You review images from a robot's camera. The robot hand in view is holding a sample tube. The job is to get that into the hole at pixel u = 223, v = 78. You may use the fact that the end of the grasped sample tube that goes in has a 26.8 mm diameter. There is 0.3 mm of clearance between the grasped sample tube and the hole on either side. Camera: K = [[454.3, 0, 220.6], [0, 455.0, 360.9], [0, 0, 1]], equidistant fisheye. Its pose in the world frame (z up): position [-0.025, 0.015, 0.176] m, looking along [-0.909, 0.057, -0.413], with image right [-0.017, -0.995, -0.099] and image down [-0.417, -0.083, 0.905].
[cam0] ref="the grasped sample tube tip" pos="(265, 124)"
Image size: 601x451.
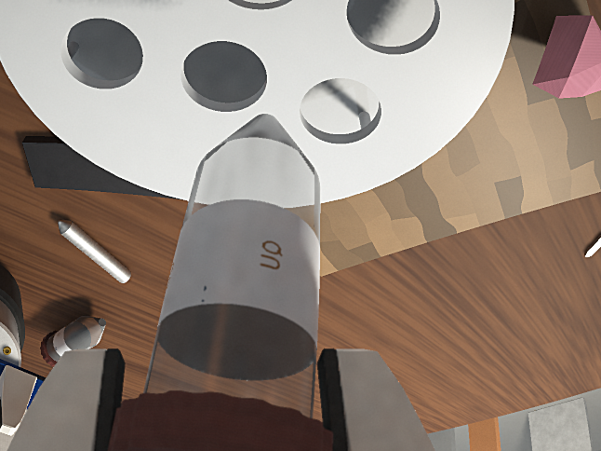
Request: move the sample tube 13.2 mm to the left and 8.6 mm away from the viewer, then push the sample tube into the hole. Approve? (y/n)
No. Swing the sample tube's rear end 2° to the right, pivoting on its tip. Then make that move, and push it straight in.
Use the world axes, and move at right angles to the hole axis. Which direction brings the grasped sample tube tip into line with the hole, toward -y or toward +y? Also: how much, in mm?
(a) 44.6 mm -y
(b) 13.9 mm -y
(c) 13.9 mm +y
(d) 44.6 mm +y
c
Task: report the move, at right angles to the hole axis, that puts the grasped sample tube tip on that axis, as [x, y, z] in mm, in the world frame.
[-7.3, 13.9, 0.0]
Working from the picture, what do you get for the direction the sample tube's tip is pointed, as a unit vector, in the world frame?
[-0.01, -0.04, -1.00]
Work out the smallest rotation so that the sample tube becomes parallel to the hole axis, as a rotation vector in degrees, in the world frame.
[2, -1, 0]
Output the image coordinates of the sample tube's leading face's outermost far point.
(263, 134)
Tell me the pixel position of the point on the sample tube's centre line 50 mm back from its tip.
(244, 284)
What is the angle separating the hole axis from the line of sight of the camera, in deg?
30°
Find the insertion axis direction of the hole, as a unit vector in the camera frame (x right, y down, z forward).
[0.10, -0.91, 0.41]
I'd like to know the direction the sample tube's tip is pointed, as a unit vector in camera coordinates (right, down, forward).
[0.14, -0.90, 0.42]
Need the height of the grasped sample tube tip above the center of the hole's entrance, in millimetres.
35.8 mm
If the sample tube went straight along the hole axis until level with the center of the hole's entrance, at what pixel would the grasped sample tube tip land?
(269, 60)
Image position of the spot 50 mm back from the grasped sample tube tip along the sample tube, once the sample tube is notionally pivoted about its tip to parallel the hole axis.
(254, 287)
